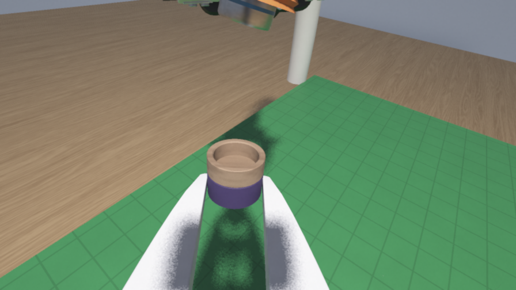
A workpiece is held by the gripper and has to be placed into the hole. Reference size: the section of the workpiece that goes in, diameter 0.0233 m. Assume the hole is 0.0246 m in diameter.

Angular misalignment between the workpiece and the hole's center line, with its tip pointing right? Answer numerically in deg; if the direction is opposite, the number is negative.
-12
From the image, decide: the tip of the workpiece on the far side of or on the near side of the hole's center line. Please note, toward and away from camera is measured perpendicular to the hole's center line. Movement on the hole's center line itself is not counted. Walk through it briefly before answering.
Tip at x=243, y=22, hole at x=236, y=153
Gap along the axis ≈ 63.1 mm
Pushed straight in, it lands at x=237, y=146
Its miss has a component of 7.0 px to the far side
Scale that way ≈ 0.97 px/mm
Offset = 7.0 / 0.97 = 7.2 mm
=> Far side
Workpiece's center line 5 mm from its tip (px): x=247, y=9
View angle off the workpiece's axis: 85°
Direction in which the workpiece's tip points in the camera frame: [-0.29, 0.82, 0.49]
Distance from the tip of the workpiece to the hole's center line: 7.2 mm
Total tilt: 12°
